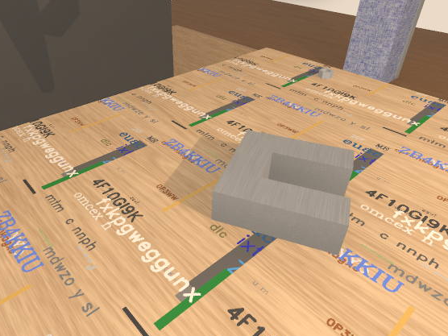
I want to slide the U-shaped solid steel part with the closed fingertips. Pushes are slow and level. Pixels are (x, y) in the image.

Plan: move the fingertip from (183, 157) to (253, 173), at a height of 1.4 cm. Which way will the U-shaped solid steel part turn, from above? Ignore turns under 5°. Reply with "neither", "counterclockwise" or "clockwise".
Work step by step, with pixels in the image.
In the image, it goes mostly right.
The center of mass is at (279, 181).
The push's line passes through the center of mass.
Pushing right, through the center of mass, slides it with almost no turn.
Answer: neither
